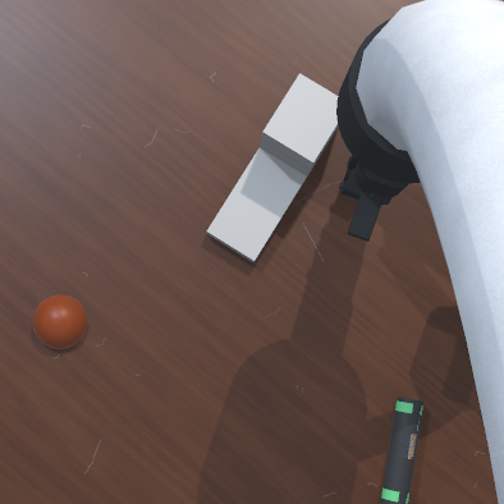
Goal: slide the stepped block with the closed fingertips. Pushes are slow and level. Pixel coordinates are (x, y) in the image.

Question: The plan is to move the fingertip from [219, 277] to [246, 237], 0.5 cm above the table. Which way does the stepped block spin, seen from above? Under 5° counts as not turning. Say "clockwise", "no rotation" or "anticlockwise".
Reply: no rotation
